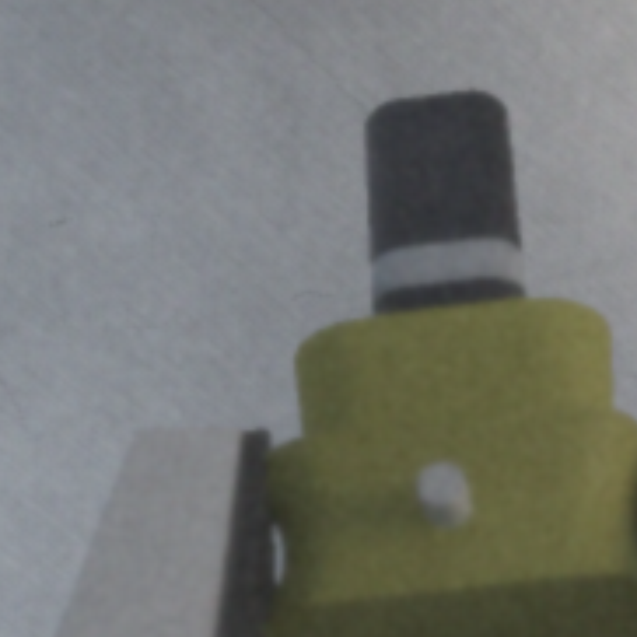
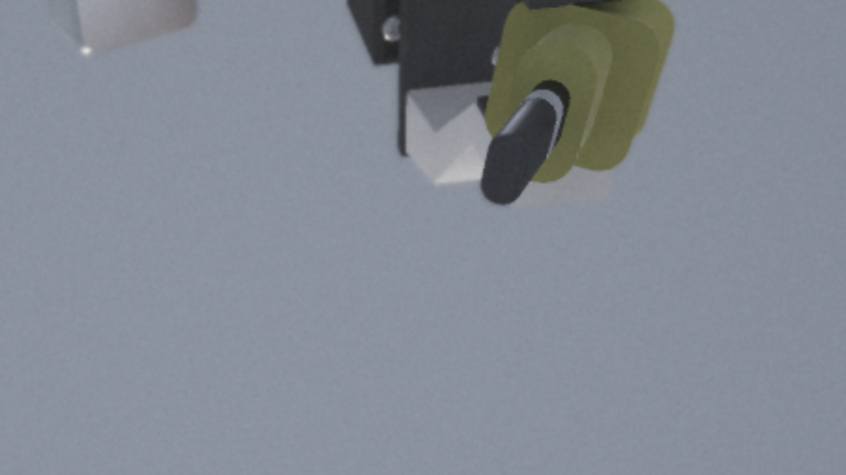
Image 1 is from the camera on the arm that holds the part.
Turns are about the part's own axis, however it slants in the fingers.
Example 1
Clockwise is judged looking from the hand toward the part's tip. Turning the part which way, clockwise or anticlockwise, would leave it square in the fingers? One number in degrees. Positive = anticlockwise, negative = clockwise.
-8.0
